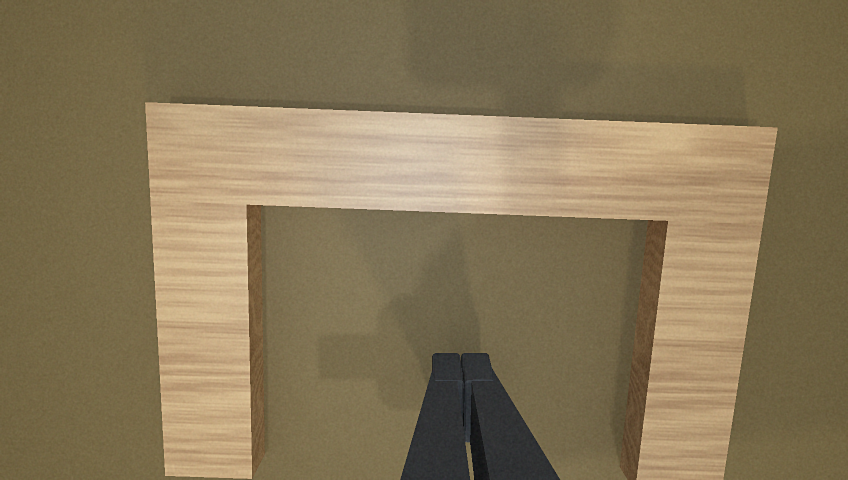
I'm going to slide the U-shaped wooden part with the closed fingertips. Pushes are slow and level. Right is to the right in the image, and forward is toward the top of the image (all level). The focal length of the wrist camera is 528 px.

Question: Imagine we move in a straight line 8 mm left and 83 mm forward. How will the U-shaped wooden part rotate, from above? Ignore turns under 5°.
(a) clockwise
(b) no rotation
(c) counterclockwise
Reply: b

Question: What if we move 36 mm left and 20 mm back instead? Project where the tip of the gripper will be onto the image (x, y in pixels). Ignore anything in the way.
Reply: (335, 447)
